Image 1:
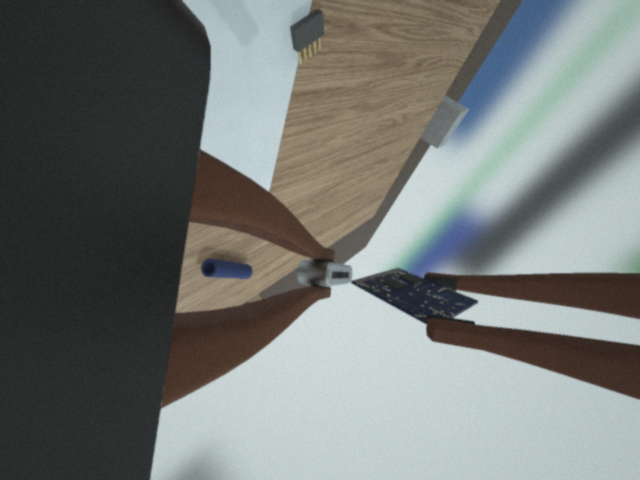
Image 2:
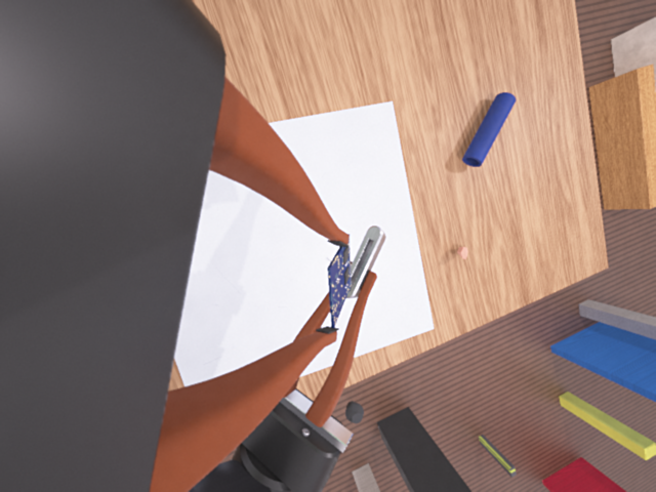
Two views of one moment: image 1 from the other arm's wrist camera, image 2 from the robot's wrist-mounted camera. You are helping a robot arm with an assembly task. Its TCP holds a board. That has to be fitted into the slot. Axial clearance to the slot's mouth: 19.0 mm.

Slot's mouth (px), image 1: (341, 275)
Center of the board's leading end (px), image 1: (375, 274)
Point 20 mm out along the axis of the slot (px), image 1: (377, 279)
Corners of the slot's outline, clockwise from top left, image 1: (332, 271), (349, 272), (349, 278), (331, 278)
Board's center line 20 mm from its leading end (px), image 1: (406, 289)
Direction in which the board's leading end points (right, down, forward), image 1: [-0.61, -0.26, 0.75]
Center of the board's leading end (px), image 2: (349, 260)
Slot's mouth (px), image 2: (359, 264)
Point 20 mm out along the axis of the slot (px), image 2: (351, 262)
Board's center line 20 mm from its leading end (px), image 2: (342, 275)
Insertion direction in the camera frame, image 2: [0.36, 0.15, 0.92]
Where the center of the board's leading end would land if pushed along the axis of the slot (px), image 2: (357, 263)
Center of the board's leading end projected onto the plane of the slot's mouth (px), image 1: (342, 271)
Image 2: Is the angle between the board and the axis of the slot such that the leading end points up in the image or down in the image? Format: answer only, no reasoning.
Up
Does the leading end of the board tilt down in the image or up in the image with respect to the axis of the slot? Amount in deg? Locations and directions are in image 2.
Up, 30°
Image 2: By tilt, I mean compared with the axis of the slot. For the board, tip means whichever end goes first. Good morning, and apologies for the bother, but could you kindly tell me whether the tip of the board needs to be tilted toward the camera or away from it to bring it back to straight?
Toward
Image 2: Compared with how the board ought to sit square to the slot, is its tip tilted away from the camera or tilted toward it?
Away from the camera
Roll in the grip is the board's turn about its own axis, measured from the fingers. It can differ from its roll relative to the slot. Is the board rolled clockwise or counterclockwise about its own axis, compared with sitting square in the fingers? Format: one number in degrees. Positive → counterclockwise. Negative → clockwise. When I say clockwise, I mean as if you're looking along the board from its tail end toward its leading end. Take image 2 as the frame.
2
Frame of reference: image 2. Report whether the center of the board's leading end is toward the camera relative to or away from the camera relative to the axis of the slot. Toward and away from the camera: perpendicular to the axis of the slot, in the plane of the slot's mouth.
Away
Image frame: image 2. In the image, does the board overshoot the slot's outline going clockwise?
No.
